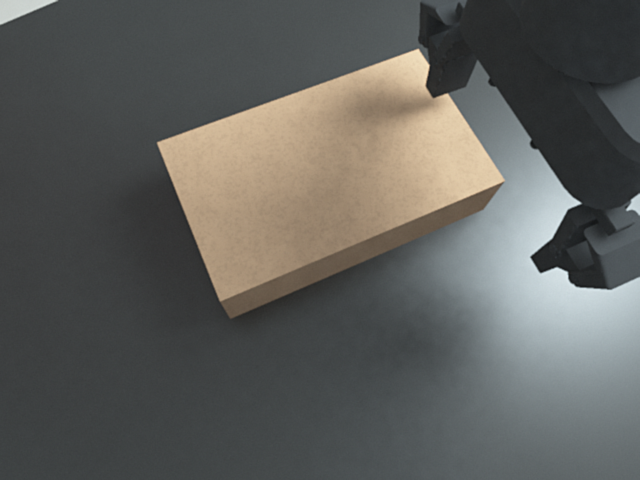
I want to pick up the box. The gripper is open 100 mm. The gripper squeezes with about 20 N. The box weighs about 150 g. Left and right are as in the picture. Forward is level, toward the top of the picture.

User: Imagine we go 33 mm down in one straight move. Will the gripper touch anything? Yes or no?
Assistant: Yes
